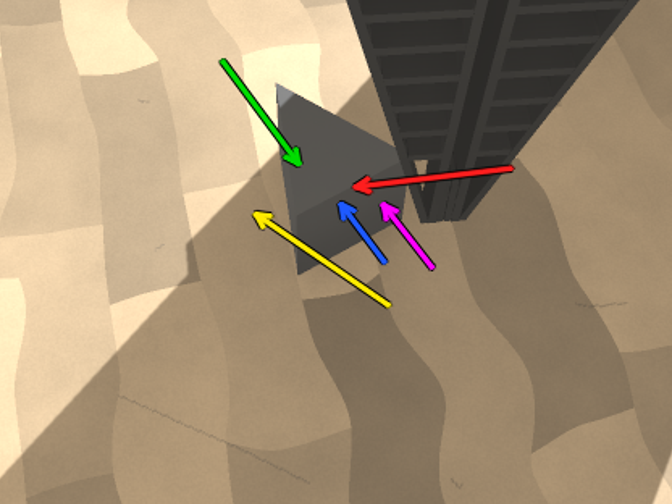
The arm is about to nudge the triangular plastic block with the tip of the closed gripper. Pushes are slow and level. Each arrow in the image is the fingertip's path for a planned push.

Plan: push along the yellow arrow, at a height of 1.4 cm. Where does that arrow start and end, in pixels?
From (388, 305) to (256, 214)

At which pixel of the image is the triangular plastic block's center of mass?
(326, 182)

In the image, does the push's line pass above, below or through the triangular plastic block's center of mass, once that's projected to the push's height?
Below it

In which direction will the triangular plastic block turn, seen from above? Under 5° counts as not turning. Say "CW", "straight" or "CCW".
CW
